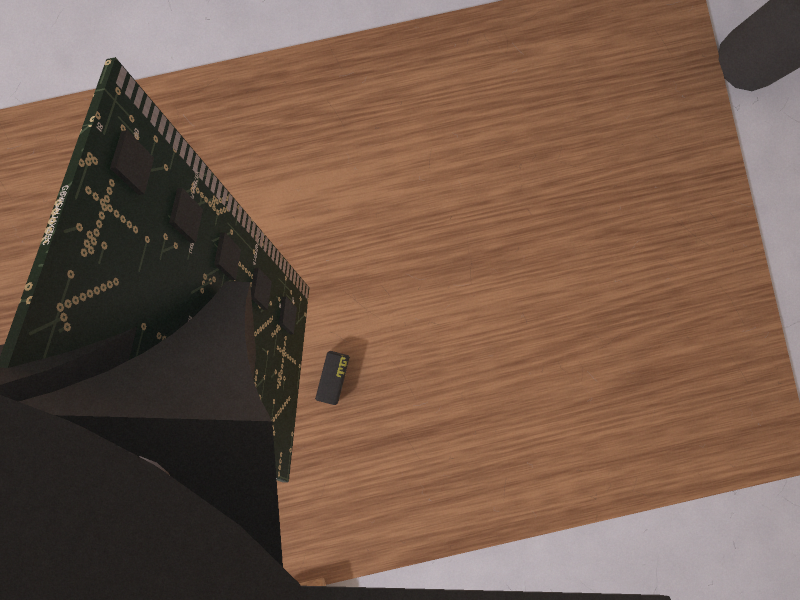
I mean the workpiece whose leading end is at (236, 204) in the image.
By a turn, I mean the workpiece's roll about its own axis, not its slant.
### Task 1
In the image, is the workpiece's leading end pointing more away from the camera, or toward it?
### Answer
away
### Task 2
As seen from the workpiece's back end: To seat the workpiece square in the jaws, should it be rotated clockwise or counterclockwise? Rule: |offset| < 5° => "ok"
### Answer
clockwise
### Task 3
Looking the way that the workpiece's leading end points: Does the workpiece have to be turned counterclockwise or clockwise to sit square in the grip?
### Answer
clockwise
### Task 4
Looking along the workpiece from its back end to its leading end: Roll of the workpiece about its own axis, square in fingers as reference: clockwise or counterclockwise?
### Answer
counterclockwise
